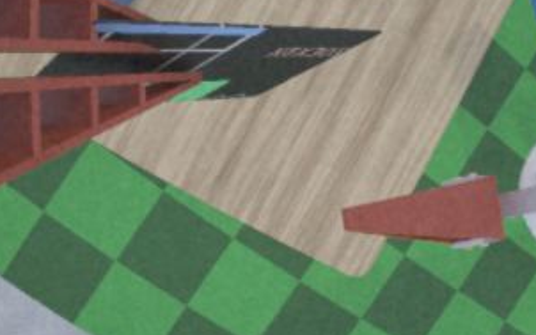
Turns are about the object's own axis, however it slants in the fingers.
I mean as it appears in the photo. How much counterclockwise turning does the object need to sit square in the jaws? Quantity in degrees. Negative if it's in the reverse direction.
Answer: -20
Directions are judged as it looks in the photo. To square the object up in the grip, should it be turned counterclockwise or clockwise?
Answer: Clockwise
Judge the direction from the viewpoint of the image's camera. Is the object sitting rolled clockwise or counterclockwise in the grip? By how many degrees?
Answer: Counterclockwise, 20°
